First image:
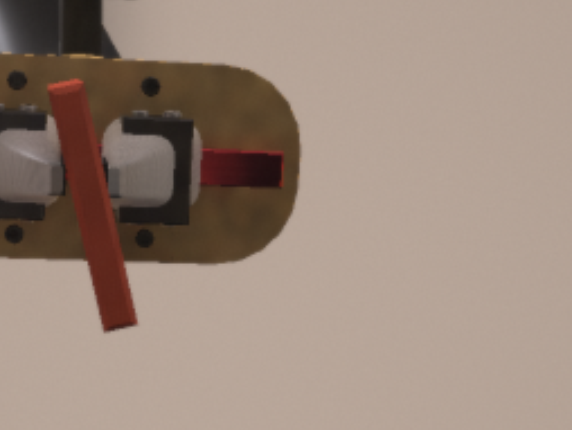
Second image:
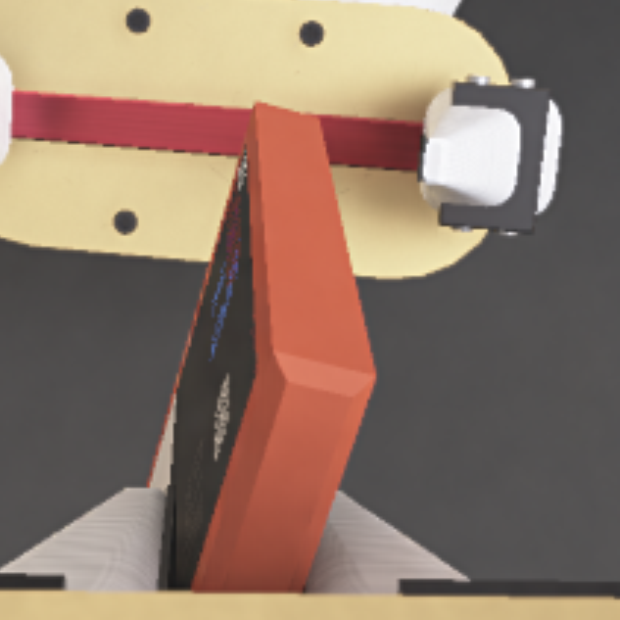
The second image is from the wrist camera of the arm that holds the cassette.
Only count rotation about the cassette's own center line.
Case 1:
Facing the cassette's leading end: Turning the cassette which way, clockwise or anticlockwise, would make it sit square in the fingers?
Clockwise
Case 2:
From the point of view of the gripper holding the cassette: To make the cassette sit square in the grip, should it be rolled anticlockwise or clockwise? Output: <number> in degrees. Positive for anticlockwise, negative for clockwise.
15
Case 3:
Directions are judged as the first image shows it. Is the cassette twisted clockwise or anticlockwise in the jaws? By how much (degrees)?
15 degrees anticlockwise
